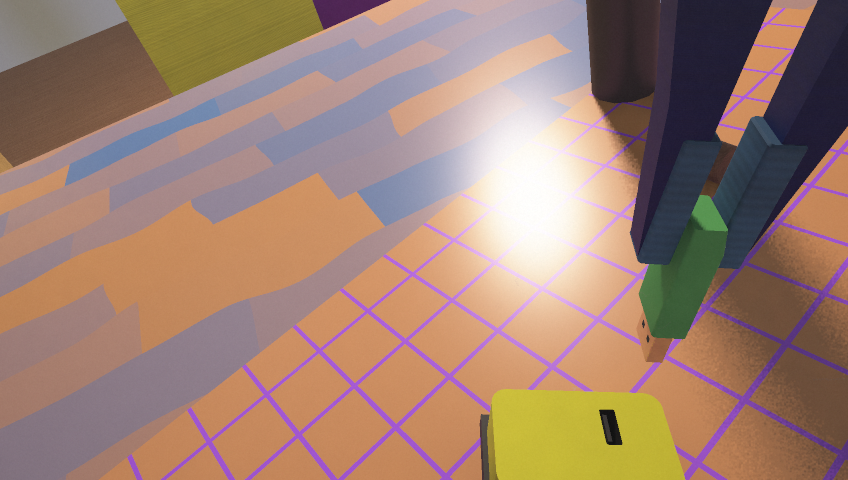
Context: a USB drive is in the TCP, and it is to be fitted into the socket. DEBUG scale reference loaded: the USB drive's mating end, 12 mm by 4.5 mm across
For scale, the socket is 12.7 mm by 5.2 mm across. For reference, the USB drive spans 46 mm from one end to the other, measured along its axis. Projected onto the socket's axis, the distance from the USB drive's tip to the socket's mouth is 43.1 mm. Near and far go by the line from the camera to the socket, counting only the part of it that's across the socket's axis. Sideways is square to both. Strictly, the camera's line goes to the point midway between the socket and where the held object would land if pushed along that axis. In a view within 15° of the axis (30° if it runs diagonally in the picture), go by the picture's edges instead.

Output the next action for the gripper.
Turn the USB drive 3° counterclockwise, as seen from its back end. Shift the USB drive 1 mm toward the camera. Then slide it straight in.

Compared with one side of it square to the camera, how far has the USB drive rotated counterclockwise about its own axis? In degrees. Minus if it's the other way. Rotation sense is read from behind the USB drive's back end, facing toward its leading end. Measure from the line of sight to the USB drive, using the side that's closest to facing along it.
+28

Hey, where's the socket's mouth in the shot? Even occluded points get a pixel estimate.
(610, 426)

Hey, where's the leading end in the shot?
(648, 345)

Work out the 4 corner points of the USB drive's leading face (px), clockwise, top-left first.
(635, 328), (651, 329), (662, 363), (645, 362)

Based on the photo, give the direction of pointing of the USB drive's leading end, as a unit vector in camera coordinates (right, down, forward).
[0.00, 0.77, 0.64]

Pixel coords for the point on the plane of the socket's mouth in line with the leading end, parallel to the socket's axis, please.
(612, 425)
